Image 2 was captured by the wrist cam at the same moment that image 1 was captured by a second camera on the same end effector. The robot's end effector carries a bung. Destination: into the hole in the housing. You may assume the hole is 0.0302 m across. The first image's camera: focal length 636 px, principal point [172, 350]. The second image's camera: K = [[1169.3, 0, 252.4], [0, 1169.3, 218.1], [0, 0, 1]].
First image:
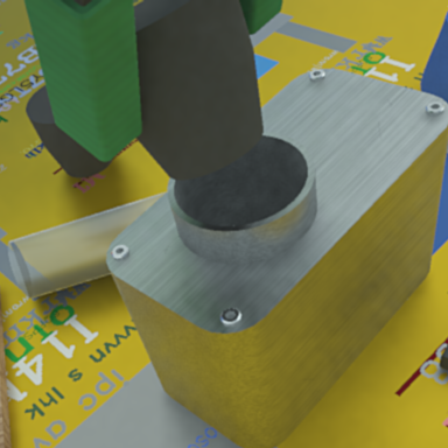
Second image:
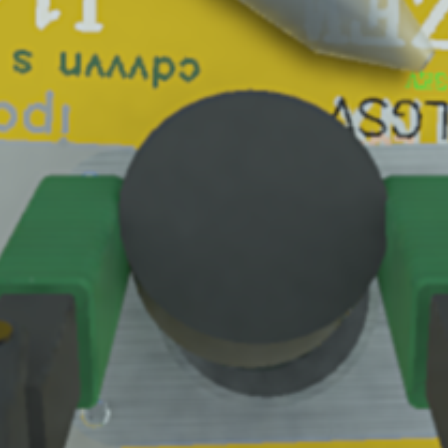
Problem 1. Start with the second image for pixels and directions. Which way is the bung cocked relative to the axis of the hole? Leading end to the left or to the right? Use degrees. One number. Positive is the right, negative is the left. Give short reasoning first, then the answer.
Leading end at [240, 287]
20 mm back along its center line: [250, 239]
If it were straight, that would be at [246, 296]
The difference has a component of 4.0 px to the right
At about 8.28 px/mm, that's 4.0 / 8.28 = 0.5 mm
Its rear end leans asin(0.5 / 20) = 1° that way, so its leading end points to the left
Answer: -1
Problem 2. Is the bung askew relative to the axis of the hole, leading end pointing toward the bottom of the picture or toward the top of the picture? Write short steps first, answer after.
Leading end at [240, 287]
20 mm back along its center line: [250, 239]
If it were straight, that would be at [246, 296]
The difference has a component of 57.1 px toward the top of the picture
At about 8.29 px/mm, that's 57.1 / 8.29 = 6.9 mm
Its rear end leans asin(6.9 / 20) = 20° that way, so its leading end points toward the bottom of the picture
Answer: down
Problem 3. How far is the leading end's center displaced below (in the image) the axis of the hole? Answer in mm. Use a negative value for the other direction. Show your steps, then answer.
Leading end at [240, 287], hole at [266, 294]
Gap along the axis ≈ 9.9 mm
Pushed straight in, it lands at [238, 284]
Its miss has a component of 10.1 px toward the top of the picture
Scale that way ≈ 6.86 px/mm
Offset = 10.1 / 6.86 = 1.5 mm
Answer: -1.5
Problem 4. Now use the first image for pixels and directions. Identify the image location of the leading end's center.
[214, 150]
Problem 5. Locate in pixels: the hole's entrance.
[239, 178]
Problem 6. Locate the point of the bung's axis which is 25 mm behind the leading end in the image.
[162, 32]
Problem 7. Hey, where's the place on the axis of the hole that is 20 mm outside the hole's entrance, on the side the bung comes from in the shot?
[225, 99]
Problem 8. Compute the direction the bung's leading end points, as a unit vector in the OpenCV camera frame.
[0.43, 0.72, 0.55]
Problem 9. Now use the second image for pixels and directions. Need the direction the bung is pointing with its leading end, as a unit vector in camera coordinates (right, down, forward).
[-0.07, 0.35, 0.94]
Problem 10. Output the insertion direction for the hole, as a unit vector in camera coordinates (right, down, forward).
[-0.04, 0.00, 1.00]
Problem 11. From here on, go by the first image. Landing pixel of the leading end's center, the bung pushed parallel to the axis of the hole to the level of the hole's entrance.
[222, 186]
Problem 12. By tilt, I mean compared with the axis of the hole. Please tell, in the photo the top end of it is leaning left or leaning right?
left
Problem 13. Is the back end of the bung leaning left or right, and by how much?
Left, 12°
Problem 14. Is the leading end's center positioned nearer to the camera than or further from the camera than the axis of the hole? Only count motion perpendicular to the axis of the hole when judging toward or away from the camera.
nearer
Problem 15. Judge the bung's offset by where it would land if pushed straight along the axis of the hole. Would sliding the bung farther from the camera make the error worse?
No
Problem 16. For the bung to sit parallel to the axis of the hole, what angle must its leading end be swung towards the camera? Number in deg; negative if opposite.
-16
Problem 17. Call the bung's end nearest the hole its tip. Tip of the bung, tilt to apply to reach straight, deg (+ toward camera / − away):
-16°
